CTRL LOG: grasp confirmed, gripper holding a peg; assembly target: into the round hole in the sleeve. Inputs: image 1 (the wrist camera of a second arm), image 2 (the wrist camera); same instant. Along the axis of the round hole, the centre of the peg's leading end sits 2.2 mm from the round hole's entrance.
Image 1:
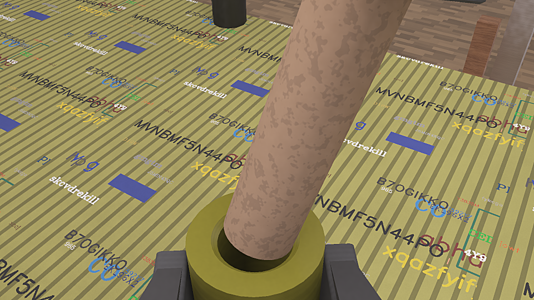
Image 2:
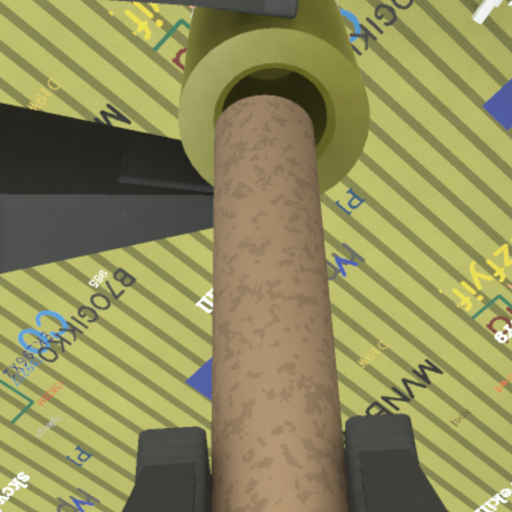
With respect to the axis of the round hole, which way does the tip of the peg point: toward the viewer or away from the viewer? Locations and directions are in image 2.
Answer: toward

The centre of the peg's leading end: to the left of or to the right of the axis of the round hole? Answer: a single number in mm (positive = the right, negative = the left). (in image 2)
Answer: -2.0

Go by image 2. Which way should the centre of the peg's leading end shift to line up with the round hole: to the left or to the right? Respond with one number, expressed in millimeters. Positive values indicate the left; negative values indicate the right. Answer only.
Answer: -2.0

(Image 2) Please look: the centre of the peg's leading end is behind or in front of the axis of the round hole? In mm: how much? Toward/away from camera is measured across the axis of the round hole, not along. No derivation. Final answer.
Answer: in front, 0.1 mm
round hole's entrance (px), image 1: (255,236)
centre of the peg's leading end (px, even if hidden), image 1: (256,237)
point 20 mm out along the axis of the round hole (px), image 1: (253,175)
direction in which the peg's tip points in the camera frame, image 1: [-0.30, 0.79, 0.54]
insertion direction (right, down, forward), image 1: [0.01, 0.79, 0.62]
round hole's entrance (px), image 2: (274,121)
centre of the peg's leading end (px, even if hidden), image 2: (263,126)
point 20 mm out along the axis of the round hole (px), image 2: (279,169)
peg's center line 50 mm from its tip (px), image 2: (274,362)
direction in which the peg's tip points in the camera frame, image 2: [-0.07, -0.71, 0.70]
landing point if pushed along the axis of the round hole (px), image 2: (263,121)
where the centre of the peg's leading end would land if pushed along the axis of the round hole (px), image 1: (256,243)

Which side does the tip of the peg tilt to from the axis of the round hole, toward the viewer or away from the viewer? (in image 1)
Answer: toward
